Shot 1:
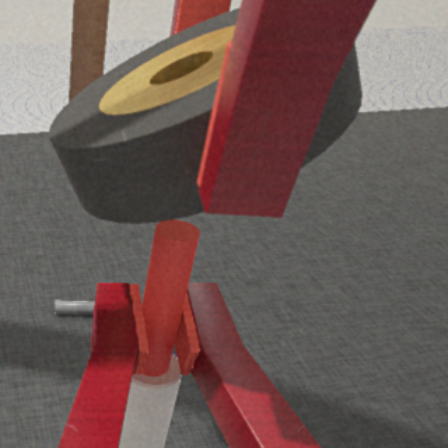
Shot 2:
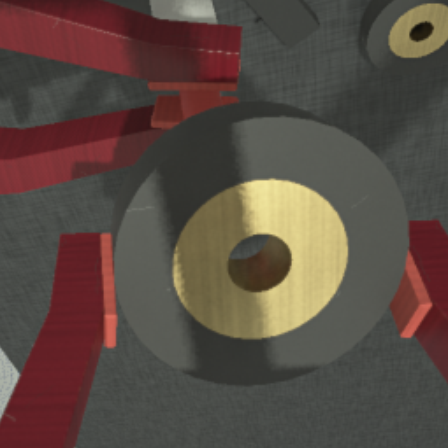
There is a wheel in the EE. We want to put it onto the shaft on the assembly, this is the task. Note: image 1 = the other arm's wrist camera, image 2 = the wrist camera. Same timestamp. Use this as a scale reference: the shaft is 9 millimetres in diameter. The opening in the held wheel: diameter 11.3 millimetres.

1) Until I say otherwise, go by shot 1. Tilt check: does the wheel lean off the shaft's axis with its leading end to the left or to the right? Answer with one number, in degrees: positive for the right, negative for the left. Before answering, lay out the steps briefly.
Leading end at (205, 145)
10 mm back along its center line: (189, 96)
If it were straight, that would be at (216, 90)
The difference has a component of 25.9 px to the left
At about 5.75 px/mm, that's 25.9 / 5.75 = 4.5 mm
Its back end leans asin(4.5 / 10) = 27° that way, so its leading end points to the right
Final answer: 27
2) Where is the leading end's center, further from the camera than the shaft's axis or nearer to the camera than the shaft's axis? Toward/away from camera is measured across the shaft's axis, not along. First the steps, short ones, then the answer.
Shot 1: leading end at (205, 145), shaft at (177, 230)
Shot 2: leading end at (240, 232), shaft at (214, 166)
Let g be the gap along the axis, d the offset away from shot 1's camera, and s the offset to the right in shot 1
s ≈ 1.9 mm
In shot 1 it looks 16.3 mm out along the axis: 0.89 g + 0.46 d = 16.3
In shot 2 it looks 2.2 mm across the axis (right is positive): 0.89 d - 0.45 s = 2.2
Solving: g = 16.5 mm, d = 3.4 mm
Final answer: further
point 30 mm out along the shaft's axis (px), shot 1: (208, 73)
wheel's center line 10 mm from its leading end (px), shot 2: (252, 252)
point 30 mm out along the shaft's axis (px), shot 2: (238, 279)
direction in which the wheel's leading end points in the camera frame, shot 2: [0.01, -0.42, 0.91]
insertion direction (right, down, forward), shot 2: [-0.01, -0.79, 0.62]
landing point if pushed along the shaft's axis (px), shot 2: (227, 175)
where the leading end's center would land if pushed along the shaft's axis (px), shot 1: (188, 223)
